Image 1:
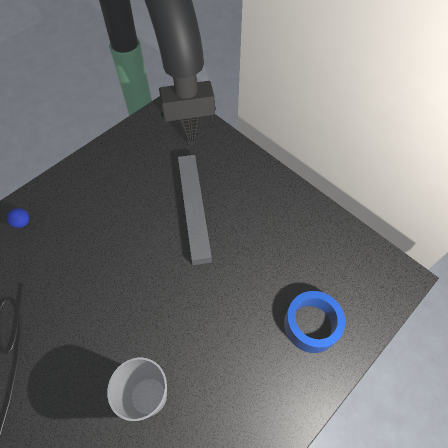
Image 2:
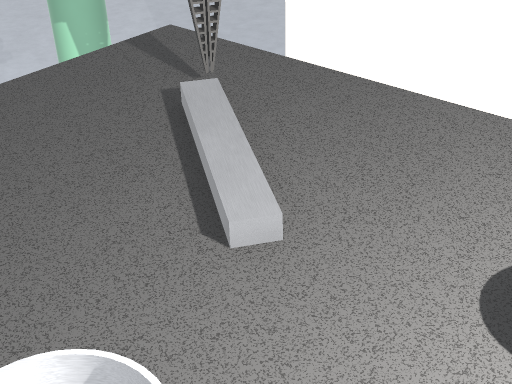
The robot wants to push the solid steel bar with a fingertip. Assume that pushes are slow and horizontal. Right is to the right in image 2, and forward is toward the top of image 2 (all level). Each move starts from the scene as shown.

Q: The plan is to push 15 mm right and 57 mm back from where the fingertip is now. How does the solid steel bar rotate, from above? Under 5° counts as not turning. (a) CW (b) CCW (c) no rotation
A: c

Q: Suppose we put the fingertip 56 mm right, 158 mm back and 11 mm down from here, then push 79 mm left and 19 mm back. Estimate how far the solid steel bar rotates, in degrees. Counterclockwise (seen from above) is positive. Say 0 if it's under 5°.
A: 26

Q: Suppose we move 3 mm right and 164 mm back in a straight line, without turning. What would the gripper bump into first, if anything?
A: The solid steel bar

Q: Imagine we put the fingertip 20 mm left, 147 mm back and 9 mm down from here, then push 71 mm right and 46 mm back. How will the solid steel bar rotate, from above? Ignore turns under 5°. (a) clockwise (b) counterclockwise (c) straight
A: c

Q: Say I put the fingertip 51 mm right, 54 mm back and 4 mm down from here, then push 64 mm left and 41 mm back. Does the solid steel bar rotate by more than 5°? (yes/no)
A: yes

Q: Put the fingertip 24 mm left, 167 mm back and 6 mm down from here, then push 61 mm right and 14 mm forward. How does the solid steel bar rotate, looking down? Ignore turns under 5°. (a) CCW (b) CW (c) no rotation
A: b

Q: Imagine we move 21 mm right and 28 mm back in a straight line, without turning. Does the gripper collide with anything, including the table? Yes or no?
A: No

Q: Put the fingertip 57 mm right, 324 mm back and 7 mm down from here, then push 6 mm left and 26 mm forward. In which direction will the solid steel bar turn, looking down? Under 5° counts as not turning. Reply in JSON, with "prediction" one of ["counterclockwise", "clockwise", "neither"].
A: {"prediction": "neither"}

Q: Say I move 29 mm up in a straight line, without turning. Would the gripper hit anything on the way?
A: No.
